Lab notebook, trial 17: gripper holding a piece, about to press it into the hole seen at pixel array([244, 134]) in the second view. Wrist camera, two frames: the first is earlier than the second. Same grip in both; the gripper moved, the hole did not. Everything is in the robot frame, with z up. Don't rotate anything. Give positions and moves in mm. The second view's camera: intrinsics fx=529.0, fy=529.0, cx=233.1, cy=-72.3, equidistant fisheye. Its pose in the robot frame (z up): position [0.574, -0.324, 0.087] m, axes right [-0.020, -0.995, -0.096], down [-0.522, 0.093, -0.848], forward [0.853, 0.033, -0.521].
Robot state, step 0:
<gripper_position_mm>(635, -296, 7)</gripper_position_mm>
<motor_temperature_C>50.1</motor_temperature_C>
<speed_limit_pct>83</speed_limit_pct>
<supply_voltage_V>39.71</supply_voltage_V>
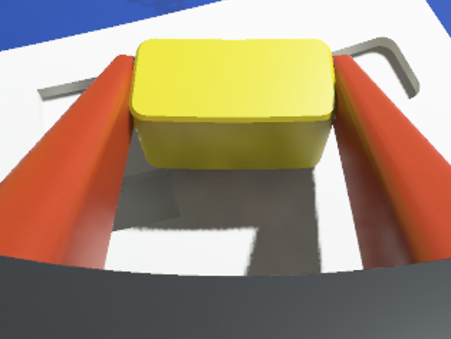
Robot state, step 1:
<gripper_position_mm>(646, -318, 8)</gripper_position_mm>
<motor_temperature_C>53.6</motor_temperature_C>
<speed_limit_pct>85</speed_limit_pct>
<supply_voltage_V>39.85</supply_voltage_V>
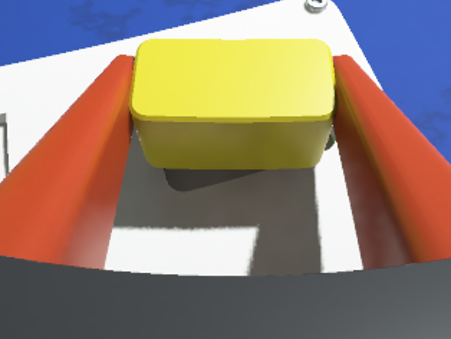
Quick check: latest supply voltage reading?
39.85 V

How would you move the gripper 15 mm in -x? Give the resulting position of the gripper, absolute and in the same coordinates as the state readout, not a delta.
(631, -318, 8)

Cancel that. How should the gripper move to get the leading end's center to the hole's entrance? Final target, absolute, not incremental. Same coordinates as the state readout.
(647, -320, 6)

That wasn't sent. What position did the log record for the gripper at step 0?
(635, -296, 7)
